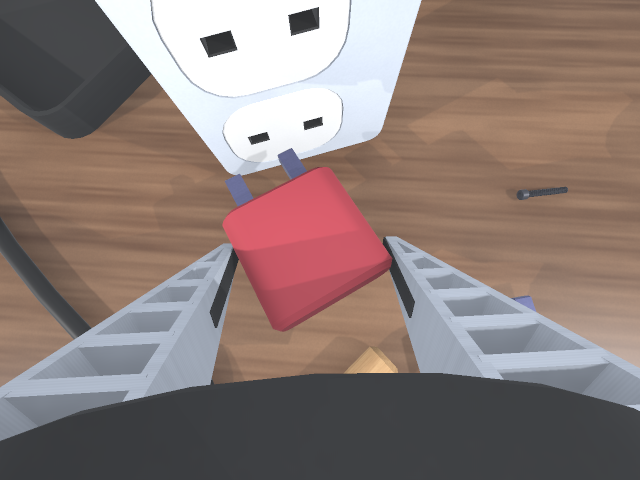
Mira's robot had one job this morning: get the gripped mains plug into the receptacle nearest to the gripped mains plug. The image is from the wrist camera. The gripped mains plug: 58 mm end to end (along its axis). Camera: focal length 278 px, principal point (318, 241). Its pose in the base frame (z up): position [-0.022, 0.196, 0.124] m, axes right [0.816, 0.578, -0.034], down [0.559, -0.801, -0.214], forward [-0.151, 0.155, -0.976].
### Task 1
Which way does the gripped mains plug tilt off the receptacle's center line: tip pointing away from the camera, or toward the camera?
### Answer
Away

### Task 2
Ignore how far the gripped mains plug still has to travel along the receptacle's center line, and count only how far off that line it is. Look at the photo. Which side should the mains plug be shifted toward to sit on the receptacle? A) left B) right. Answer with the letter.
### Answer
B

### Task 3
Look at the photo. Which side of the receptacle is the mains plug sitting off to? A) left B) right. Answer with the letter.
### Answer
A

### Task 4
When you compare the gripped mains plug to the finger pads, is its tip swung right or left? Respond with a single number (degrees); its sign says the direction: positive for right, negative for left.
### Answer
-26.8

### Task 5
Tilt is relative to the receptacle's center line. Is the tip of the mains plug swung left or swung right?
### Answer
It's swung left.

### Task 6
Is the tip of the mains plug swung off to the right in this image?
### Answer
No.

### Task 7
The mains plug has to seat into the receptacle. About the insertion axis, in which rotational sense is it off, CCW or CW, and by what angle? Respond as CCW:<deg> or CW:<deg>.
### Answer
CW:2.5

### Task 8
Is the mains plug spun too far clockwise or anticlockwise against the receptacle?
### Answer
clockwise

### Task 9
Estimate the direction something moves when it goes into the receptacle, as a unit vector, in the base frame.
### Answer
[-0.78, 0.63, 0.00]

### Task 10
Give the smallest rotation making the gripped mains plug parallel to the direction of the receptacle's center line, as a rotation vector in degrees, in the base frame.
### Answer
[4, 4, -14]
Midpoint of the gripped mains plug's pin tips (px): (259, 166)
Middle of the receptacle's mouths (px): (286, 131)
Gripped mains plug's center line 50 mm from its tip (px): (324, 277)
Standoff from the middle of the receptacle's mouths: 0.0113 m
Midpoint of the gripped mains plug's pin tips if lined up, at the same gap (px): (293, 156)
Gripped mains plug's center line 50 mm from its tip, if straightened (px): (292, 293)
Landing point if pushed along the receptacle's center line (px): (252, 140)
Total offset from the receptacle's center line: 0.0137 m
